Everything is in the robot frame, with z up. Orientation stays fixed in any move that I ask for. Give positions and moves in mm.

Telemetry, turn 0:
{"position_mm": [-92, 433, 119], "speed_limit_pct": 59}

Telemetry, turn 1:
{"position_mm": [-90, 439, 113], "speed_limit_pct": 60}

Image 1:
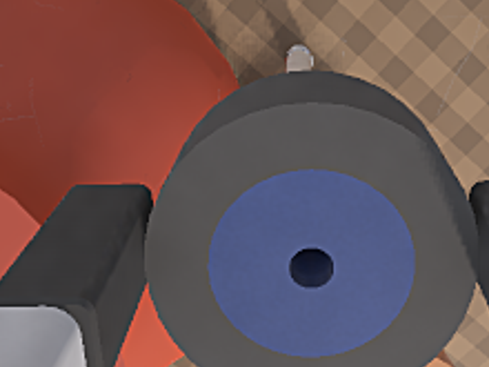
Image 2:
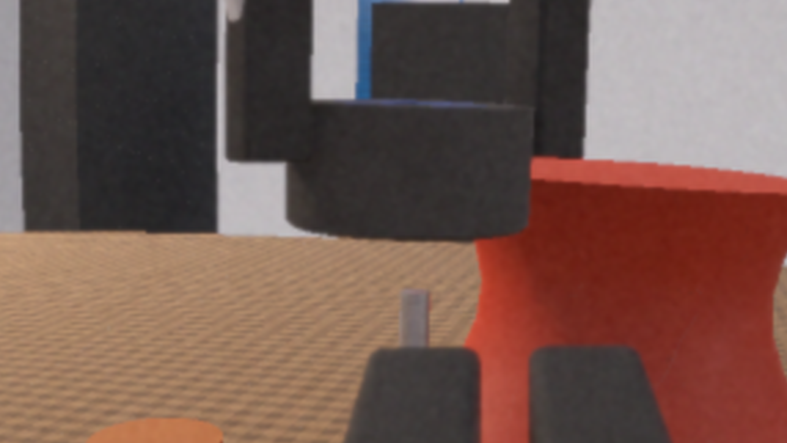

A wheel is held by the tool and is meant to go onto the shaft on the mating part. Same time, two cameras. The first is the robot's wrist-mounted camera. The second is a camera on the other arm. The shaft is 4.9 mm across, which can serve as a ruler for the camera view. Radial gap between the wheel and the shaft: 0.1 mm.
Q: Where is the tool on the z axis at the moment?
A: 113 mm
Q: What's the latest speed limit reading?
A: 60%
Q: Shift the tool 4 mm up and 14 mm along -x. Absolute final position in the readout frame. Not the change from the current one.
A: [-104, 439, 117]
